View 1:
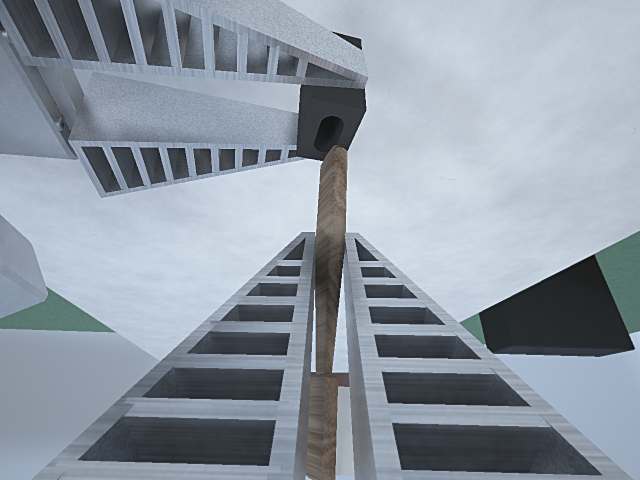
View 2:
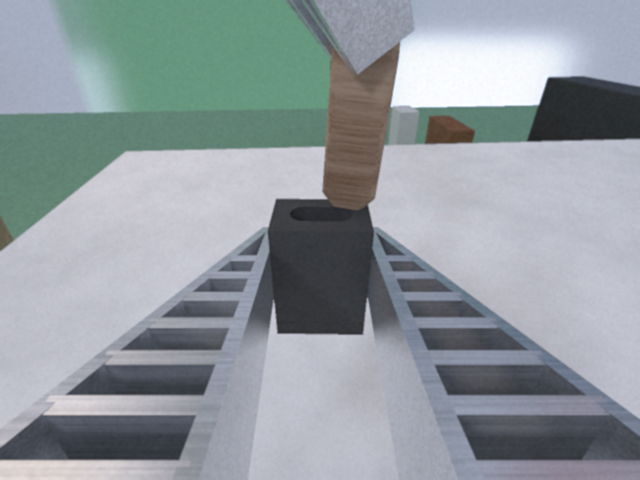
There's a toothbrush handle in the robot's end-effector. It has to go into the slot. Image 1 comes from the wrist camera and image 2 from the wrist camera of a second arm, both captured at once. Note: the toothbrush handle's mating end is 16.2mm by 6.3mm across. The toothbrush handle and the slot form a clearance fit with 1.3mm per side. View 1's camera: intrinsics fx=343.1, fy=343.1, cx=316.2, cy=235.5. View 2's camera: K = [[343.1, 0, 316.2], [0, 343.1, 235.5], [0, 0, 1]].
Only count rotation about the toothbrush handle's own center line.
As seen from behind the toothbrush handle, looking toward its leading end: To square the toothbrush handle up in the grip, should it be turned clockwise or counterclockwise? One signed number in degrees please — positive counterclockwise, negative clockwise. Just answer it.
26
